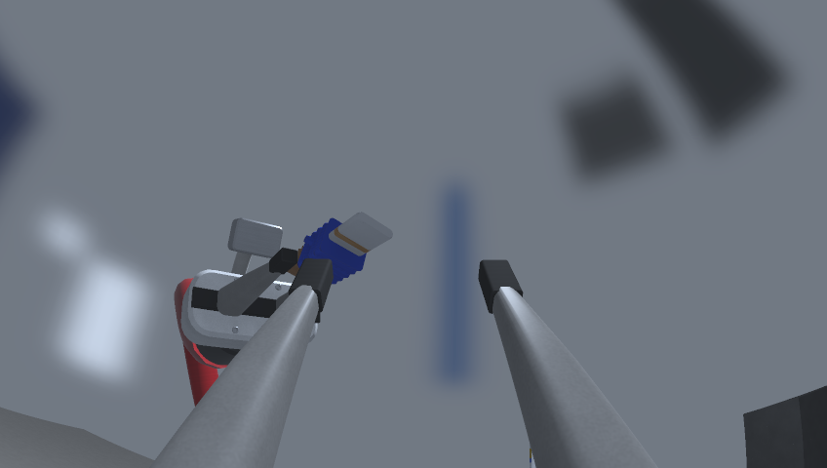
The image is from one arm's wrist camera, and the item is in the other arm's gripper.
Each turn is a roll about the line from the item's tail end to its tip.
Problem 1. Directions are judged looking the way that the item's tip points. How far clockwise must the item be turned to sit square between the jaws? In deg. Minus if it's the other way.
18
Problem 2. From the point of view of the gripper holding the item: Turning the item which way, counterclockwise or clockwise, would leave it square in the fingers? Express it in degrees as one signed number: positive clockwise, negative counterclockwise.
18
